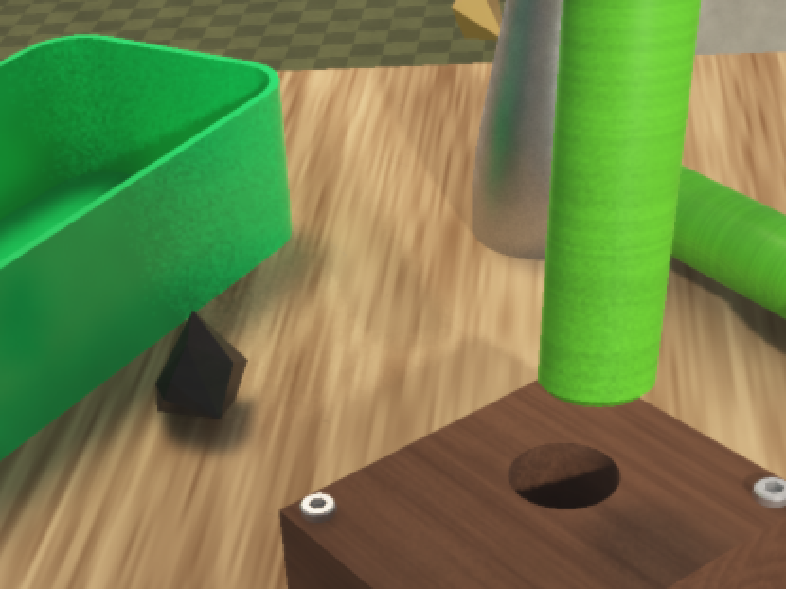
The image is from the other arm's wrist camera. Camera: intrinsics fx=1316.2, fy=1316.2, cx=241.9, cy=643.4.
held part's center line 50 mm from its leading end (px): (622, 92)
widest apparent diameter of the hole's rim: 112 px
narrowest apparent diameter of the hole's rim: 66 px
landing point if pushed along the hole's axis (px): (586, 483)
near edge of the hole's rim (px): (560, 509)
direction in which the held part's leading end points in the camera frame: [0.07, 0.82, 0.57]
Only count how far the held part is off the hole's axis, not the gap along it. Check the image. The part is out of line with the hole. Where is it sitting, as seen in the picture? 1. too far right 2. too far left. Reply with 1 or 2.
1
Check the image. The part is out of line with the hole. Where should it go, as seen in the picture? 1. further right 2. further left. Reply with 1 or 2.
2
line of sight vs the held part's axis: 66°
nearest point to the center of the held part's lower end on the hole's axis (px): (571, 378)
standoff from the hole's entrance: 0.0218 m
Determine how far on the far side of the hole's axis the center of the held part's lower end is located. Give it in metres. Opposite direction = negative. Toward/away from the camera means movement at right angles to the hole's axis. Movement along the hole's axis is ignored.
-0.0021
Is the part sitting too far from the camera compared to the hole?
No
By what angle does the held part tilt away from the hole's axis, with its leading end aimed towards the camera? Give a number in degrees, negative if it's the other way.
+10
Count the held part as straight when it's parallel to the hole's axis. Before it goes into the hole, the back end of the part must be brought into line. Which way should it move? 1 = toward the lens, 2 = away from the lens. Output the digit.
1
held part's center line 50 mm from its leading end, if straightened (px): (620, 110)
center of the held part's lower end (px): (595, 386)
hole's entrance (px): (563, 475)
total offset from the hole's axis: 0.0048 m
